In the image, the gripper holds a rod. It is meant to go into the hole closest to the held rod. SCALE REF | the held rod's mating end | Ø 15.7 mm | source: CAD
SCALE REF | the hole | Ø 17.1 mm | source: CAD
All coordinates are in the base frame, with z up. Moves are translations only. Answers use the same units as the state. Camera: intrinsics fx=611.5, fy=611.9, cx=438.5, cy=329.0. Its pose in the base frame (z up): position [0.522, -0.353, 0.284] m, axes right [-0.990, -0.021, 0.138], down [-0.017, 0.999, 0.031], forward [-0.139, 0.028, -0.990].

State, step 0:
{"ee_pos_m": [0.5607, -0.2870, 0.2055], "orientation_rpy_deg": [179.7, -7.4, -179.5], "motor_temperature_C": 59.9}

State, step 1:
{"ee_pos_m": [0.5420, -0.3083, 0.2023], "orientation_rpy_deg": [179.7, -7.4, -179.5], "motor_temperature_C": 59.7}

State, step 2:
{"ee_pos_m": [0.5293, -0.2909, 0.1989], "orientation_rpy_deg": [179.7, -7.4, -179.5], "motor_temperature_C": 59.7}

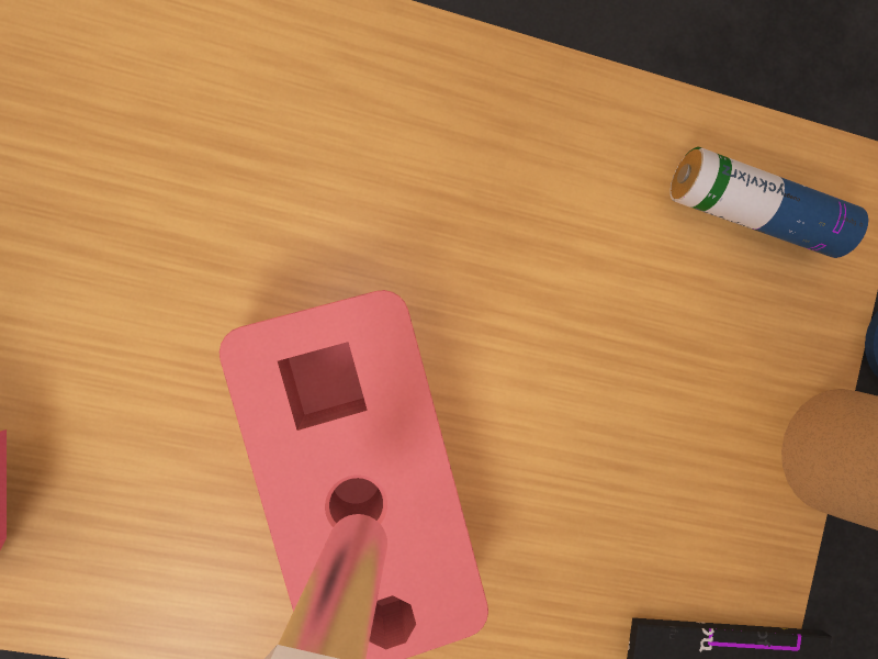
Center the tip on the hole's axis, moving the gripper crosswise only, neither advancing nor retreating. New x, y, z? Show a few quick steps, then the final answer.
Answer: Now at [0.5293, -0.2909, 0.1989]
Move by [0.0003, 0.0003, 0.0000]
x: 0.5293 + 0.0003 = 0.5296
y: -0.2909 + 0.0003 = -0.2906
z: 0.1989 + 0.0000 = 0.1989
So: [0.5296, -0.2906, 0.1989]
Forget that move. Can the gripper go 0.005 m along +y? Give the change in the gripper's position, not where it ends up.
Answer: [0.0000, 0.0050, 0.0000]
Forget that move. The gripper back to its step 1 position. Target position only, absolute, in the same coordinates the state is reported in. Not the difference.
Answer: [0.5420, -0.3083, 0.2023]
